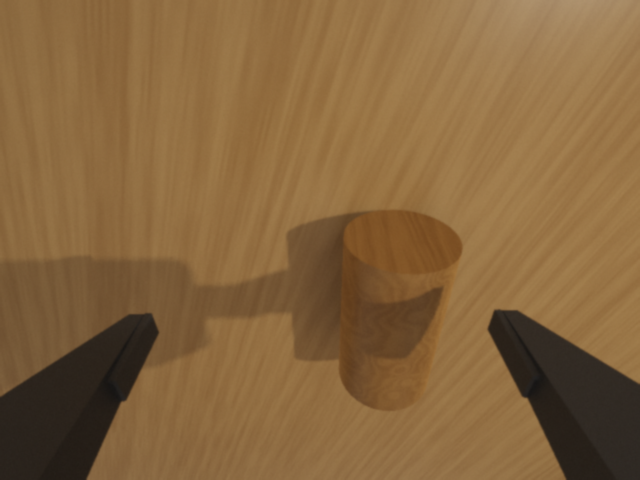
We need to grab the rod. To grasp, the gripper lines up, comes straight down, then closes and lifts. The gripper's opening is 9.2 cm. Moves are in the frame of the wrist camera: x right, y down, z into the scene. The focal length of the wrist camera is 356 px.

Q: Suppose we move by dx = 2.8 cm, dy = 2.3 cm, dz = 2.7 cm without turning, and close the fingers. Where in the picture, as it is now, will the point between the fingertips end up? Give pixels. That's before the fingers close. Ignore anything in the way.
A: [403, 368]

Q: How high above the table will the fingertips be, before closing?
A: 4.3 cm

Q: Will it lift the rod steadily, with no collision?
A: No

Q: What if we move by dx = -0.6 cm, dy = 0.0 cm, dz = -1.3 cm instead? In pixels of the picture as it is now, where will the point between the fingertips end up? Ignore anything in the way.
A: [299, 332]

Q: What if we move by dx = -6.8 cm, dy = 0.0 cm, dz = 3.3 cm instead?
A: [137, 300]
